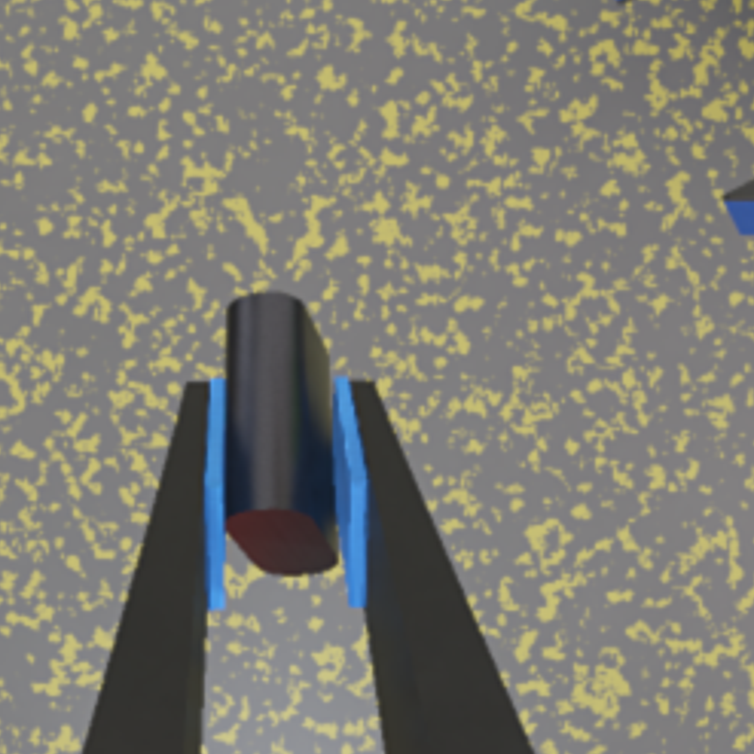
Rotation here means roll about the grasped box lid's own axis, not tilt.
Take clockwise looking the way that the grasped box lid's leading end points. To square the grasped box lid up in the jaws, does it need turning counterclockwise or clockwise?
Clockwise

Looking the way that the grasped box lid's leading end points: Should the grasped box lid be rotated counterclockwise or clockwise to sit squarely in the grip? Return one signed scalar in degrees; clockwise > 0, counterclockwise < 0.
17

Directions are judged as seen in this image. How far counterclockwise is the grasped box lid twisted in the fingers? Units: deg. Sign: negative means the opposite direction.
17

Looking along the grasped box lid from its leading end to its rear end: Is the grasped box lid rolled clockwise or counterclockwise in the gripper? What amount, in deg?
17° clockwise

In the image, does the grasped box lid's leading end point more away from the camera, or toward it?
Away
